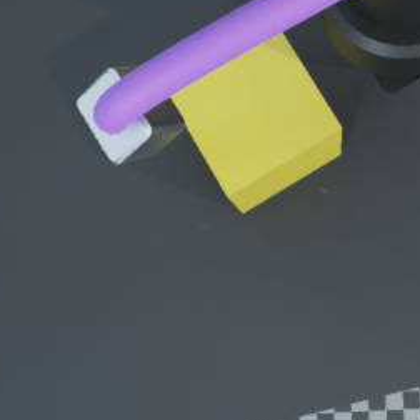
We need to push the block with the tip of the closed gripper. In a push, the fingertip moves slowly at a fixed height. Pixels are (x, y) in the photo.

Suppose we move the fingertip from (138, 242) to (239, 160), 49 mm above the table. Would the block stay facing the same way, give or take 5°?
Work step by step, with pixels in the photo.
In the photo, it goes mostly right.
The center of mass is at (258, 123). Projected to the push's height, it's at (255, 116).
The push's line passes below the center of mass.
Pushing right, below the center of mass, turns it counterclockwise.
Answer: No
